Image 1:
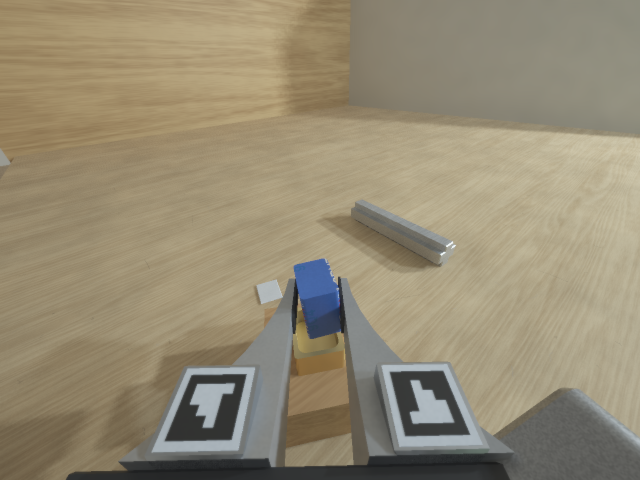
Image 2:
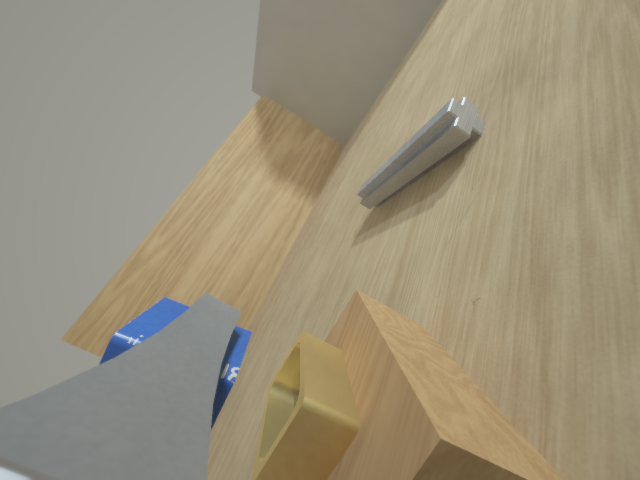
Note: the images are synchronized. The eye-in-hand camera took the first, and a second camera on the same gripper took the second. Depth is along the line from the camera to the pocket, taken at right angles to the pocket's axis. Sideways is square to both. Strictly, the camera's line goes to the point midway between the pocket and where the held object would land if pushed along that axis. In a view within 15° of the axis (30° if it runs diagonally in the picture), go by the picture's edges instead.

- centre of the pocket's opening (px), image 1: (315, 327)
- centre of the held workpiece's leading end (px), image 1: (320, 316)
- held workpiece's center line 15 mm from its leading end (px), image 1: (316, 289)
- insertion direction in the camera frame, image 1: [0.03, 0.84, 0.54]
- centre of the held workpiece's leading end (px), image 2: (232, 377)
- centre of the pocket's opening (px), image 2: (282, 392)
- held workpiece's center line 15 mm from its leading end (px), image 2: (162, 351)
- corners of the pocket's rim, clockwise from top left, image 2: (300, 337), (299, 401), (256, 469), (270, 387)
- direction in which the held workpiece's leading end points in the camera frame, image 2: [0.89, 0.43, 0.14]
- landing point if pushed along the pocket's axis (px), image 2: (285, 401)
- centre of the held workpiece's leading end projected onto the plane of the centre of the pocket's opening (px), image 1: (321, 335)

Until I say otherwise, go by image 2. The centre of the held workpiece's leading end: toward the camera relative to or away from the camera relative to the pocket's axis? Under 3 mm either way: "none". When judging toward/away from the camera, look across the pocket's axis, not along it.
toward

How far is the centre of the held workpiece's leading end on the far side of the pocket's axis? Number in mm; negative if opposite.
-4.8

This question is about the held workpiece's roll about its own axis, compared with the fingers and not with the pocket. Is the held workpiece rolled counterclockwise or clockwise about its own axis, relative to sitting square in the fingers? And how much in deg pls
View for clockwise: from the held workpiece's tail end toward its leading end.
12° counterclockwise

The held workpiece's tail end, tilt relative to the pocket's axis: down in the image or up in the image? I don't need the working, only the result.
down

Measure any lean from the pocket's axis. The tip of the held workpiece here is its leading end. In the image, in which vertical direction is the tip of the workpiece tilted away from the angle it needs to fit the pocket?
Up

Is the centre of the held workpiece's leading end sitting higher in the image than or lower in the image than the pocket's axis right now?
lower

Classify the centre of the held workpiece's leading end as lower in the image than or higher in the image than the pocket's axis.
lower

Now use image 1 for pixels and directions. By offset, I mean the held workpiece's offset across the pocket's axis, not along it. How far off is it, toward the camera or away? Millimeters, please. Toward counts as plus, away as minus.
+4.3 mm

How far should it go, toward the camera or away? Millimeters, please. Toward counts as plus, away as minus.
-4.3 mm
